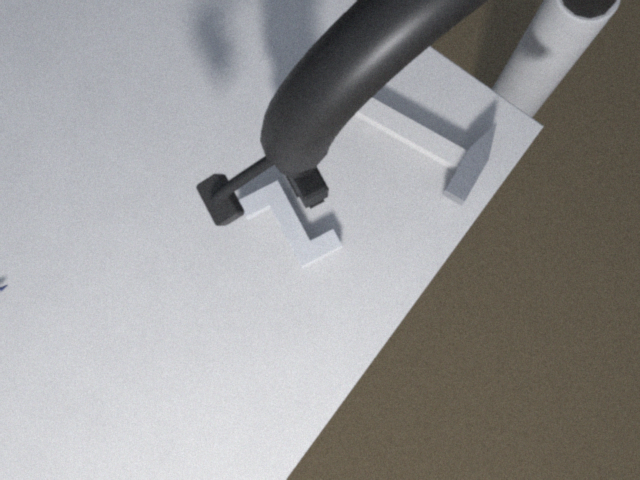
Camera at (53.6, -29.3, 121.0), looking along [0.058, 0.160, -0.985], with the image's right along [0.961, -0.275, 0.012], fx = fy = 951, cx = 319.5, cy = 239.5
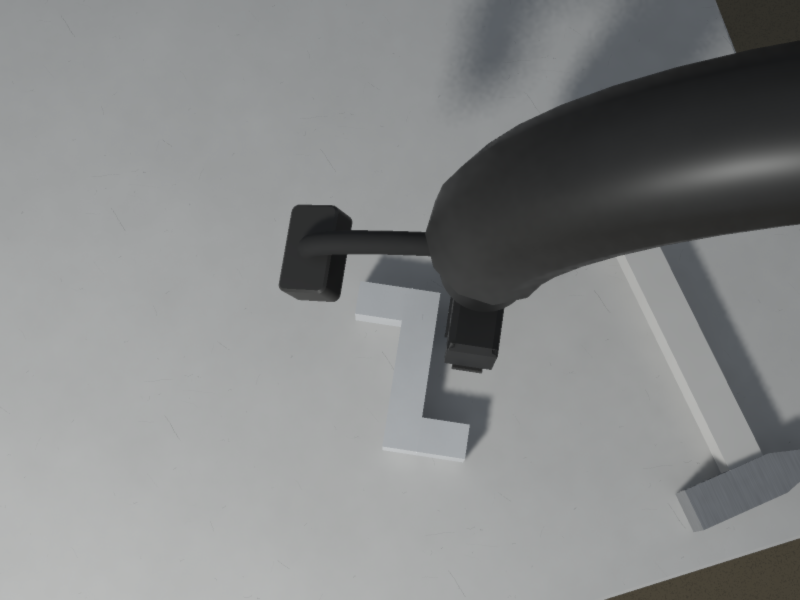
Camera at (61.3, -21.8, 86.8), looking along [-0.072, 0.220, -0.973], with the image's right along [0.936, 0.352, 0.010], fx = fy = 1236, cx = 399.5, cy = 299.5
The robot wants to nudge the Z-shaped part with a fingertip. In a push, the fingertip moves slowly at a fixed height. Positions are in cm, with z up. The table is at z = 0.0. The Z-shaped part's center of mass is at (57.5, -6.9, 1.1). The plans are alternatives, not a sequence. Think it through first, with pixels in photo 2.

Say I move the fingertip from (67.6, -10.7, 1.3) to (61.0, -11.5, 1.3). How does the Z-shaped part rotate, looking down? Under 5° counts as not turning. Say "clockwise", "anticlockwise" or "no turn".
Center of mass: (411, 371)
Path: (530, 472) to (435, 449)
Looking along the push, its line passes 5.0 cm left of the center of mass.
Pushing on the left turns it clockwise.
Answer: clockwise

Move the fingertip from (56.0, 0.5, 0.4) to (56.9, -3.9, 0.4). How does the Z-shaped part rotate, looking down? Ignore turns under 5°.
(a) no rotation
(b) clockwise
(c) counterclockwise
Center of mass: (411, 371)
Path: (427, 271) to (418, 330)
The line of the push goes through the center of mass.
That leaves almost no lever to turn it.
Answer: a

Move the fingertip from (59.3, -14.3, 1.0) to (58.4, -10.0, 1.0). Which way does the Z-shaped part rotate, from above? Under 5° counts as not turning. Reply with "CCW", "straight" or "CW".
Center of mass: (411, 371)
Path: (397, 478) to (407, 416)
Looking along the push, its line passes 0.2 cm right of the center of mass.
That leaves almost no lever to turn it.
Answer: straight

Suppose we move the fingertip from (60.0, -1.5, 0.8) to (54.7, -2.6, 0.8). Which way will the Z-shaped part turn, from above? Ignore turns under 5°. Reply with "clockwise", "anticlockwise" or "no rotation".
Center of mass: (411, 371)
Path: (470, 314) to (395, 302)
Looking along the push, its line passes 4.8 cm right of the center of mass.
Pushing on the right turns it counterclockwise.
Answer: anticlockwise
